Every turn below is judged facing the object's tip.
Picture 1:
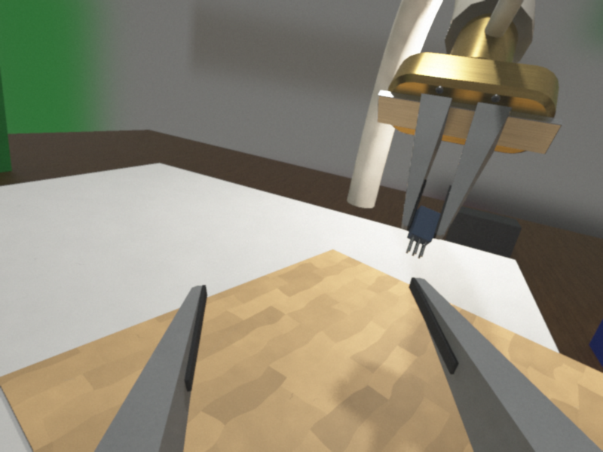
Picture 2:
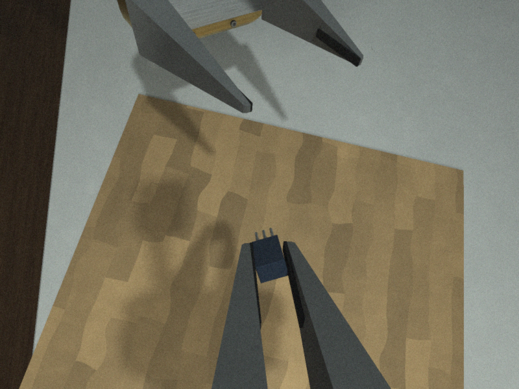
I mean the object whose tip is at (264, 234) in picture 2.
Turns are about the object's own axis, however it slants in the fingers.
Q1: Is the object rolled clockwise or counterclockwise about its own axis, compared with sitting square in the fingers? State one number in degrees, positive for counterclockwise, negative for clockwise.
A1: -16.7
